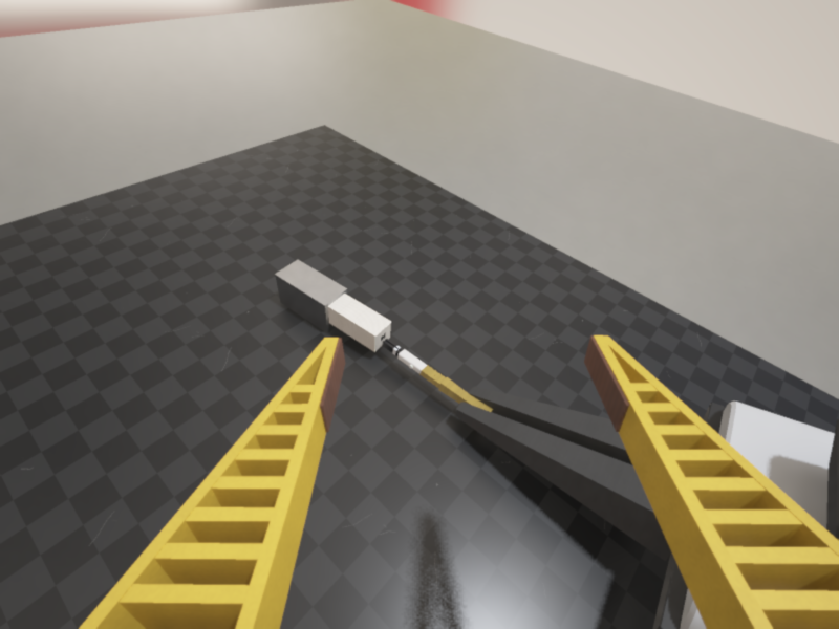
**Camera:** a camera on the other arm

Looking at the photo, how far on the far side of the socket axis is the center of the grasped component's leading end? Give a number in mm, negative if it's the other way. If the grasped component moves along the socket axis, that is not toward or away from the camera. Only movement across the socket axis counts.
1.8

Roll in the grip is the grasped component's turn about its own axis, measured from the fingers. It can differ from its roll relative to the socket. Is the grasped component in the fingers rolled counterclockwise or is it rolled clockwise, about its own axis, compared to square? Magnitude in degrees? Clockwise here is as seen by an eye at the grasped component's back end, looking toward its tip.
Can't tell exactly from this view: somewhere between 47 deg clockwise and 27 deg counterclockwise. I'd look again from closer, or from another side.

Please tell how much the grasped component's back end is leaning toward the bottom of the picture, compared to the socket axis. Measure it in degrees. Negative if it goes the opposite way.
3

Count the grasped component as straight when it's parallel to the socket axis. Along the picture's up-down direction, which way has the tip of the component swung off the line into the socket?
Upward

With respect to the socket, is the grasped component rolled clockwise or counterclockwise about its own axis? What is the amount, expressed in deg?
Unclear from this view: somewhere between 37 deg clockwise and 38 deg counterclockwise. A closer look or another angle would help.

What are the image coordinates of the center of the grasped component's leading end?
(384, 341)

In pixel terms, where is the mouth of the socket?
(383, 336)

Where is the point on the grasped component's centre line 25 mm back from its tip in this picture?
(413, 362)

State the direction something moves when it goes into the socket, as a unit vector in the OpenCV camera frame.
[-0.81, -0.47, 0.34]

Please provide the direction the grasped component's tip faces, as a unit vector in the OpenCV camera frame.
[-0.77, -0.51, 0.37]

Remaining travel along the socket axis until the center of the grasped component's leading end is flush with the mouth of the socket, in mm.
1.5 mm

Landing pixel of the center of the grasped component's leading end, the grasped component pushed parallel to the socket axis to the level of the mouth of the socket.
(382, 340)

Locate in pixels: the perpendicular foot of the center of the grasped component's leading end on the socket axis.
(385, 338)
